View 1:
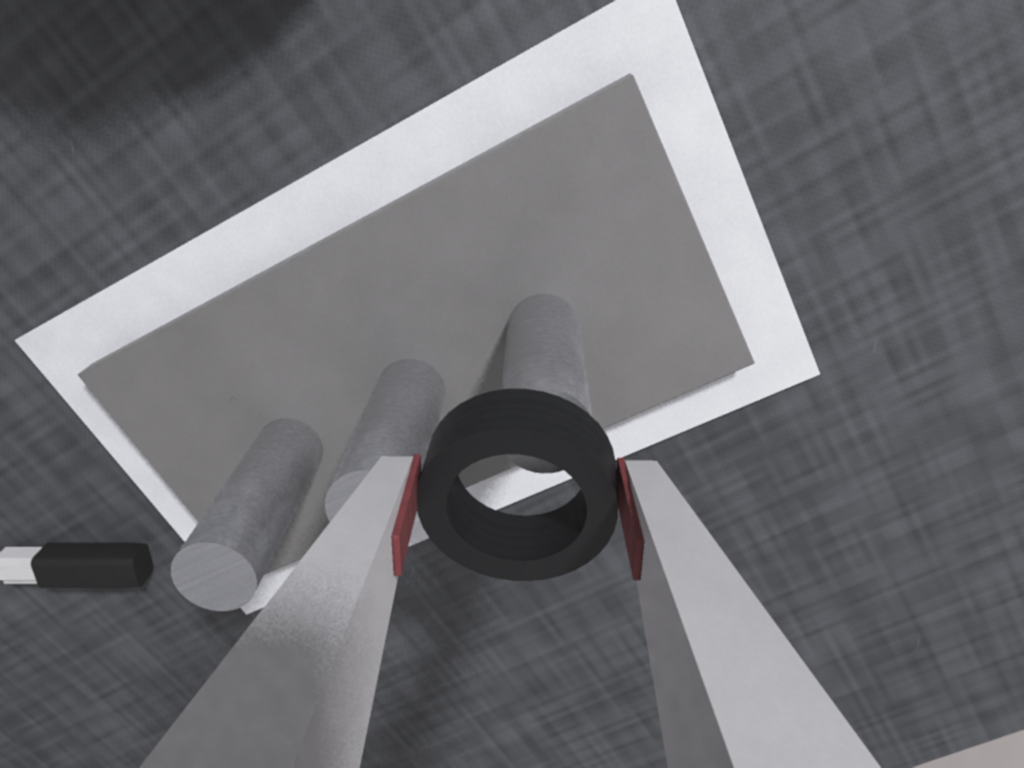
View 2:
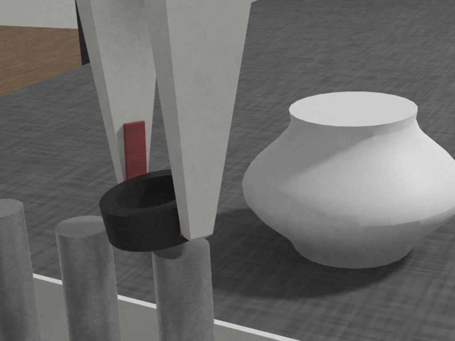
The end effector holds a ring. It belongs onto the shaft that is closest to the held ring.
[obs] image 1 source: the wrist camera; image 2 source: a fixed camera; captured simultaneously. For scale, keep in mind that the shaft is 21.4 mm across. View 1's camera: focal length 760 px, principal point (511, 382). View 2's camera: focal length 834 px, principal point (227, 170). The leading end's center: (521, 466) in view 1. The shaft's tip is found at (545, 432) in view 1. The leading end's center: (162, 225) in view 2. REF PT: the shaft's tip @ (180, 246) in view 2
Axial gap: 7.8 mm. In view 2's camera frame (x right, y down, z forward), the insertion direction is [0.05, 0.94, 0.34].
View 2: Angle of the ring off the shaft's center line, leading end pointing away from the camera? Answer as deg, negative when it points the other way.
1
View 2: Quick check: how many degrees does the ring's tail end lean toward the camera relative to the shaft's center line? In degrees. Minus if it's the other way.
1
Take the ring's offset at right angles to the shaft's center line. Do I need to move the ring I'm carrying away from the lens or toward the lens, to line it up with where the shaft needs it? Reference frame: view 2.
I need to move it toward the lens.
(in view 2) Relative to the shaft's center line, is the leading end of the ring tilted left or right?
right
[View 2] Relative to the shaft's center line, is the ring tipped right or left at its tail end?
left
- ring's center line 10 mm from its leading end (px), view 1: (517, 497)
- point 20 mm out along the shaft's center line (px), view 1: (546, 481)
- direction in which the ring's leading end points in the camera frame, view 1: [0.08, -0.54, 0.84]
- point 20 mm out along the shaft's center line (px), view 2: (176, 196)
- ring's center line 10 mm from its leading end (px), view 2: (156, 201)
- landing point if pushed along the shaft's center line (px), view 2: (163, 244)
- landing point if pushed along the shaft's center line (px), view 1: (521, 448)
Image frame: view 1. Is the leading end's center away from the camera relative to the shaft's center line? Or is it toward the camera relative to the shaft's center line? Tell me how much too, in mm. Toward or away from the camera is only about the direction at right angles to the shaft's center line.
away, 4.1 mm
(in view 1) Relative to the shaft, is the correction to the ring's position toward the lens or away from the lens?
Toward the lens
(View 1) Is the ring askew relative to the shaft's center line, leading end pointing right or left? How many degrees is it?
right, 3 deg
